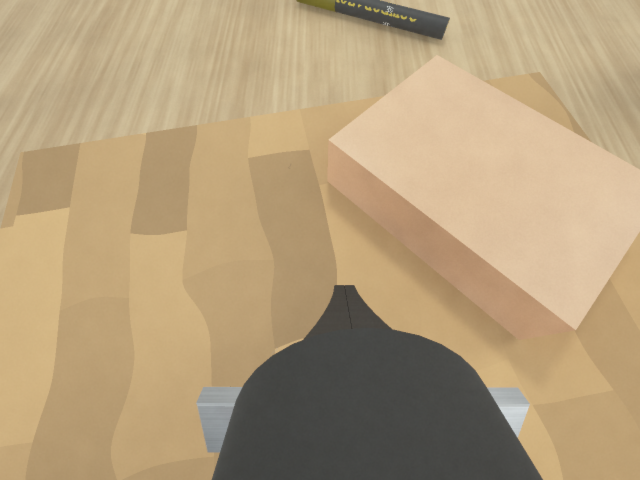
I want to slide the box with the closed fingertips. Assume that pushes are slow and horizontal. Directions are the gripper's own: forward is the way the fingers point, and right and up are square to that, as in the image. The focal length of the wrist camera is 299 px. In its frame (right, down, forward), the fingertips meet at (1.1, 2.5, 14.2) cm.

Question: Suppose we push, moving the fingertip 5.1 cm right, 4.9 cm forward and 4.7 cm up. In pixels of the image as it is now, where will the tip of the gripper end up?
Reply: (429, 175)

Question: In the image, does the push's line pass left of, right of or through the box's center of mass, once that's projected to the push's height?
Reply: Left of it

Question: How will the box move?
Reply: It slides, and turns clockwise by about 15° (seen from above).

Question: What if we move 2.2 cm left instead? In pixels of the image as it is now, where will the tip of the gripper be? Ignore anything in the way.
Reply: (297, 294)

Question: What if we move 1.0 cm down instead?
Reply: (343, 311)
